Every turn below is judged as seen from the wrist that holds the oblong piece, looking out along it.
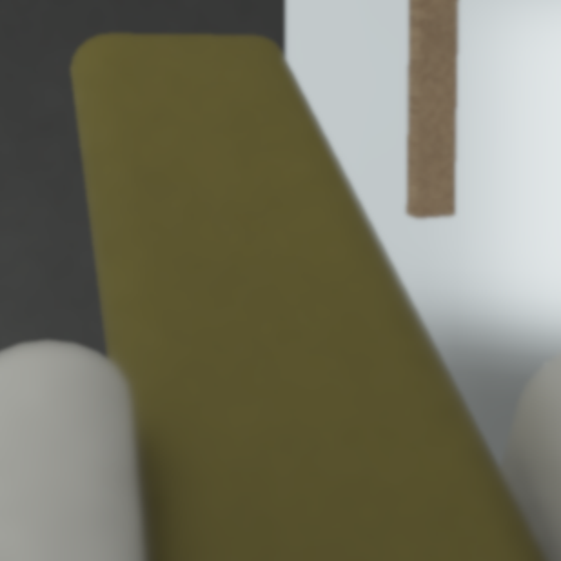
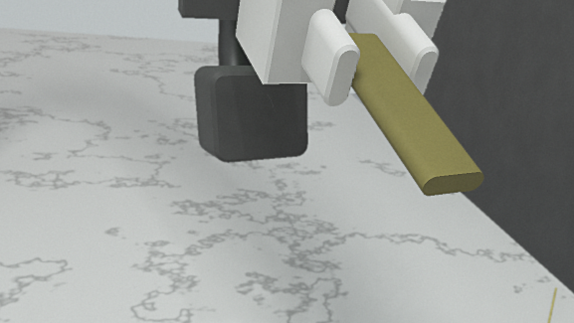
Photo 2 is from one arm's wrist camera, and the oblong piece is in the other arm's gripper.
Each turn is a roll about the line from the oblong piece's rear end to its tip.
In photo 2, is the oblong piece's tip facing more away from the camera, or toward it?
toward

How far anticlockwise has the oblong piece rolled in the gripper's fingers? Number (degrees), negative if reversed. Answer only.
-2

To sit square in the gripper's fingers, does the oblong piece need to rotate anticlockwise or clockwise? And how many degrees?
anticlockwise, 2°
